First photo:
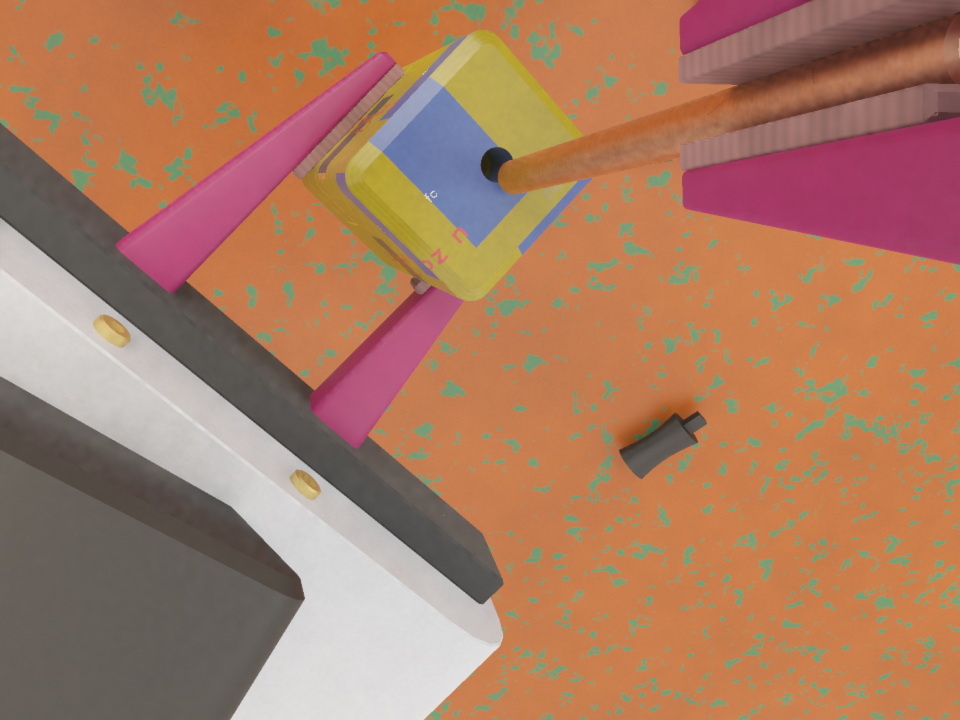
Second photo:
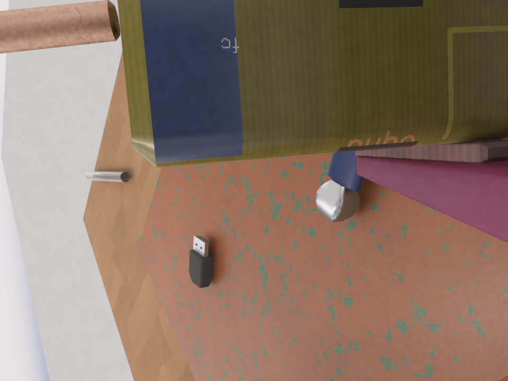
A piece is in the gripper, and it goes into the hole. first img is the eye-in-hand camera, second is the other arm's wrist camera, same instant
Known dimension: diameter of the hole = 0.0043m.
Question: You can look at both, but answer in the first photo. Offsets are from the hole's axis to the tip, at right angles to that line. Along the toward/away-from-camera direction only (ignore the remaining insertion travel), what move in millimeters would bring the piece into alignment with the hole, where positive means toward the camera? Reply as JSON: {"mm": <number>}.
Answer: {"mm": 1.5}

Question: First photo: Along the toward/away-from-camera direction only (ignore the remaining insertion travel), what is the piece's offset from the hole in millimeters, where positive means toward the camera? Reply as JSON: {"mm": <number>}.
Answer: {"mm": -1.5}

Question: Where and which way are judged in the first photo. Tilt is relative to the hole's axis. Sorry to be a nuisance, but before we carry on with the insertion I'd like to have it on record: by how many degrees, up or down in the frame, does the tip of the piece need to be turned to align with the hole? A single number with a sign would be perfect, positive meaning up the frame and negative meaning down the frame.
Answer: +6°

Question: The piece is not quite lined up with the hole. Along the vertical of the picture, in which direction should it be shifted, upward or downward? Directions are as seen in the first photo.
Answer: Upward

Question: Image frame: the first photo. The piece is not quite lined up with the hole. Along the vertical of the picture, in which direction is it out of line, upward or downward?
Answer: Downward
